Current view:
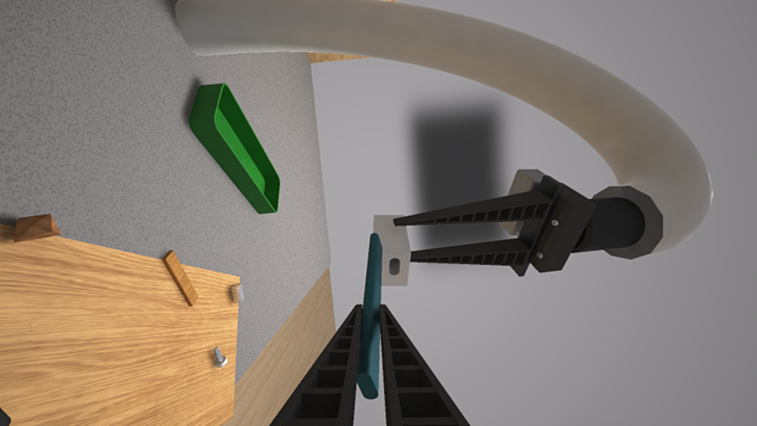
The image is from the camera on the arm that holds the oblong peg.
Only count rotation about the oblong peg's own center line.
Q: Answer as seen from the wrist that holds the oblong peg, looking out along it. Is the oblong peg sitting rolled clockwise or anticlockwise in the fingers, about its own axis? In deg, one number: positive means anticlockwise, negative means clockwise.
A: 17

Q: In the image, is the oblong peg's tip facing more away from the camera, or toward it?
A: away

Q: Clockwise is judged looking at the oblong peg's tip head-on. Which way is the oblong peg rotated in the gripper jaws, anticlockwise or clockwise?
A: clockwise

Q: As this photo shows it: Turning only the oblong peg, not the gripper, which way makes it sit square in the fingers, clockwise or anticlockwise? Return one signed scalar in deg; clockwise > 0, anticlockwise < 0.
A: 17
